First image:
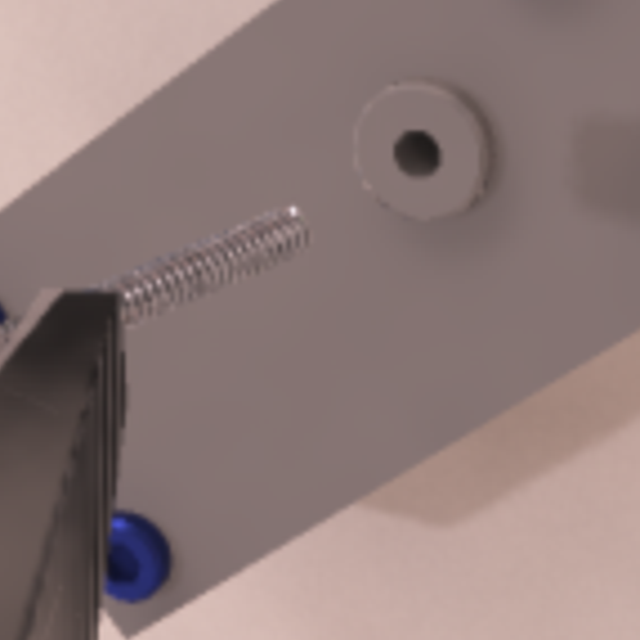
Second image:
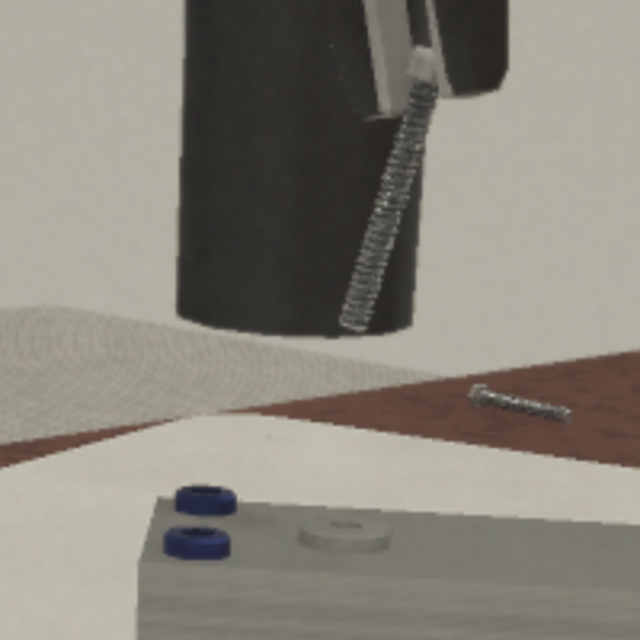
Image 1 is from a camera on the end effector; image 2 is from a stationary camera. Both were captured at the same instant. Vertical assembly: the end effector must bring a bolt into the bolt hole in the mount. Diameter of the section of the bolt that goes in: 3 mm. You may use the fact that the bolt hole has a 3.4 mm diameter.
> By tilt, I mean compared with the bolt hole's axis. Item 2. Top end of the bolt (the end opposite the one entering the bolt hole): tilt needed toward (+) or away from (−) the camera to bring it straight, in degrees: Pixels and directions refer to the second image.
-10°

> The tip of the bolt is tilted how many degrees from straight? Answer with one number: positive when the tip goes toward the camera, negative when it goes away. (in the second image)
-10°

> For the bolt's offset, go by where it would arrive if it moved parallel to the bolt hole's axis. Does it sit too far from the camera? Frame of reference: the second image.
No.

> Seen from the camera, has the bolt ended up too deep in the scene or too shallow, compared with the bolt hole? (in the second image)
Too shallow

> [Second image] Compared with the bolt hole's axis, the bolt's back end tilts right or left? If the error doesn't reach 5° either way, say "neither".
right

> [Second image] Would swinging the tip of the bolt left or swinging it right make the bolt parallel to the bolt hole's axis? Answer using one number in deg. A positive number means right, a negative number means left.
+13
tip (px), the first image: (293, 230)
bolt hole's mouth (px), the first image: (417, 154)
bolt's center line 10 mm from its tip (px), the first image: (177, 278)
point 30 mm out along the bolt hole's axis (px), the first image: (224, 306)
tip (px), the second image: (352, 325)
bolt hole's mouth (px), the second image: (345, 525)
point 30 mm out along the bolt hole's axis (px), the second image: (366, 224)
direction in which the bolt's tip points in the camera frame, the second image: [-0.27, 0.81, 0.52]
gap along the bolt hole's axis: 20.3 mm
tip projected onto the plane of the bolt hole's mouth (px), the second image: (338, 526)
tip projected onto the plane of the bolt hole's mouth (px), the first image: (416, 135)
